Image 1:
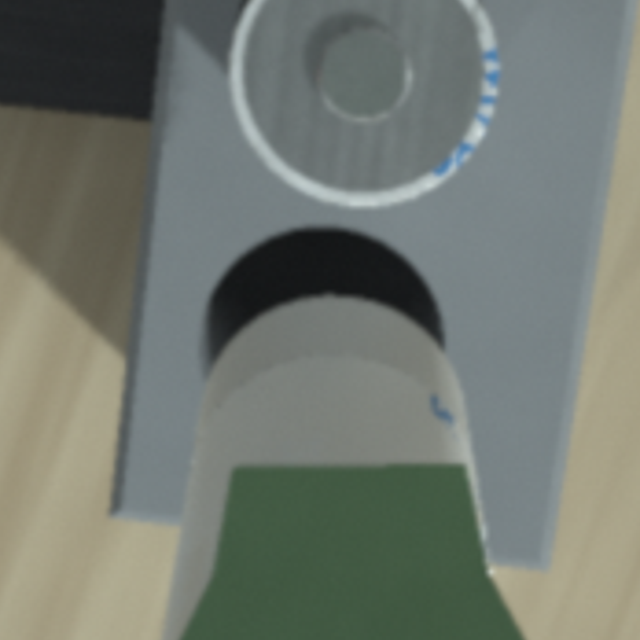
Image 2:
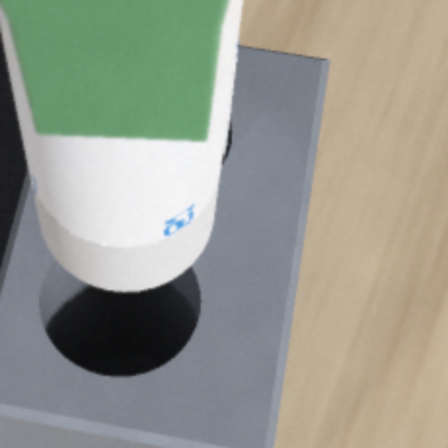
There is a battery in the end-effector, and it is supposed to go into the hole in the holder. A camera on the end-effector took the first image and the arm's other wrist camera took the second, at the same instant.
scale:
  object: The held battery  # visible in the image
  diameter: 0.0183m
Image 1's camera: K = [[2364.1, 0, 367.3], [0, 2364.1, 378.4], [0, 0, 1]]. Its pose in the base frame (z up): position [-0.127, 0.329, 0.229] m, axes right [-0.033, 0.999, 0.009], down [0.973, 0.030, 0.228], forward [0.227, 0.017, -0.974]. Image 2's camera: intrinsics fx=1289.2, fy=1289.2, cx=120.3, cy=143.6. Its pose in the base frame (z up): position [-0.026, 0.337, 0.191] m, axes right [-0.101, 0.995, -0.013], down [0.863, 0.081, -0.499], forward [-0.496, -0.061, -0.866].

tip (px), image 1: (333, 422)
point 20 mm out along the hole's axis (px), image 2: (117, 225)
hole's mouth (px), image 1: (322, 347)
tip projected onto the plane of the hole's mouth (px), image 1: (334, 347)
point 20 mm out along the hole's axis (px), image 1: (319, 408)
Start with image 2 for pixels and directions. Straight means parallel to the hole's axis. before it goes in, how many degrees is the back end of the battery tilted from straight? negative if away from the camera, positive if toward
+4.9°
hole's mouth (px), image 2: (120, 299)
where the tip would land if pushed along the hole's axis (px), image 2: (128, 300)
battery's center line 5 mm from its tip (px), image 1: (332, 446)
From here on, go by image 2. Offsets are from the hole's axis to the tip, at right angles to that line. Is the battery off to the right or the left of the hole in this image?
The right
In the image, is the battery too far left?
No
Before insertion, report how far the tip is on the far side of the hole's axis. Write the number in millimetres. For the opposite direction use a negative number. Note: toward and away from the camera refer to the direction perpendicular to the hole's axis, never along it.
-0.1
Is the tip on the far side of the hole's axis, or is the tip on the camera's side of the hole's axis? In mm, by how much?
camera's side, 0.1 mm
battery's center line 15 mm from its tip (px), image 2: (124, 148)
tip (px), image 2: (126, 209)
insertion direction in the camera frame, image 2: [0.01, 0.50, 0.87]
